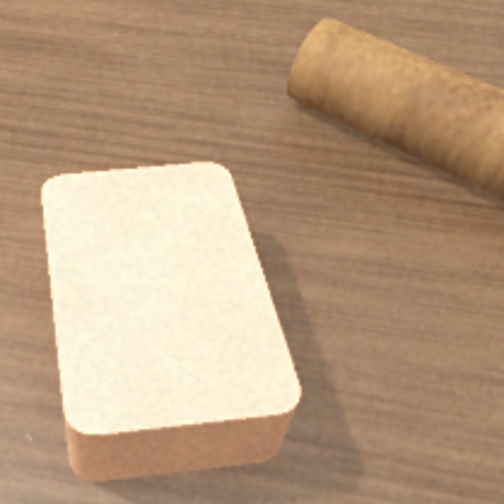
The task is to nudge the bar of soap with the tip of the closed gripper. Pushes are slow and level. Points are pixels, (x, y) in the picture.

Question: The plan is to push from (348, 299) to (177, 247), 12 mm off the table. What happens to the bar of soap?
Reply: It slides, and turns counterclockwise by about 35° (seen from above).
